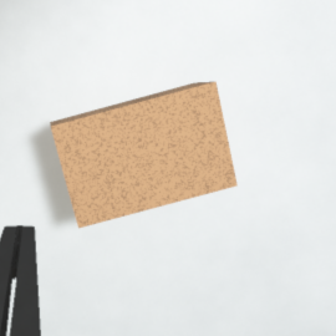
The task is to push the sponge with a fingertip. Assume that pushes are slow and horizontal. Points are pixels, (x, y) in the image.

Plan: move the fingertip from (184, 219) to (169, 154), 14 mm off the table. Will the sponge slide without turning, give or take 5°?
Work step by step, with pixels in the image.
In the image, it goes mostly up.
The center of mass is at (139, 152).
The push's line passes right of the center of mass.
Pushing up, right of the center of mass, turns it counterclockwise.
Answer: No.
